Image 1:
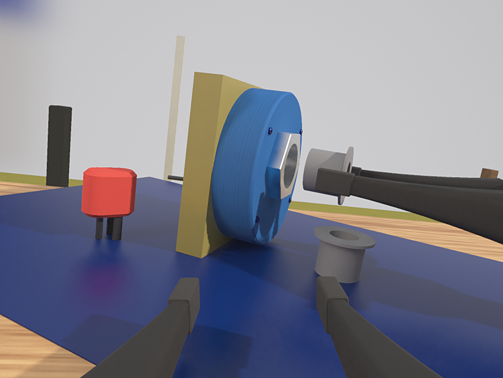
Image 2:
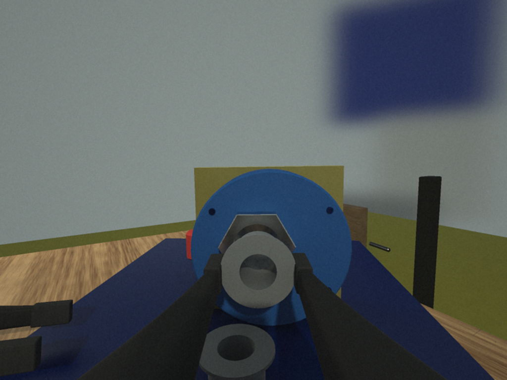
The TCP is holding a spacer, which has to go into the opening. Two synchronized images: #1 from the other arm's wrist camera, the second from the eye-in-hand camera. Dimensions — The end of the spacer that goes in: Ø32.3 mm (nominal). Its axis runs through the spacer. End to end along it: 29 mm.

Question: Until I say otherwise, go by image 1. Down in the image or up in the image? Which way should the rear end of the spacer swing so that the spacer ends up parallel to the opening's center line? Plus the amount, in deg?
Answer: 0°

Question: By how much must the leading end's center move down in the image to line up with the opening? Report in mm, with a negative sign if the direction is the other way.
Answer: 0.0
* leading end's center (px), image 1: (308, 169)
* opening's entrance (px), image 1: (290, 166)
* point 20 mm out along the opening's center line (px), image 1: (316, 170)
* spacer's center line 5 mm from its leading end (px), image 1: (315, 170)
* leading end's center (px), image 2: (257, 254)
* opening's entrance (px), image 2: (256, 247)
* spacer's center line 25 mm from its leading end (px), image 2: (258, 269)
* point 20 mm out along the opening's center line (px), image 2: (256, 257)
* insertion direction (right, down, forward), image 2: [0.01, -0.11, 0.99]
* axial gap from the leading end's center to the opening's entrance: 13.9 mm
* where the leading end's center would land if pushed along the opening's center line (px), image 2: (257, 247)
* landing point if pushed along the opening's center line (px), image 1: (291, 166)
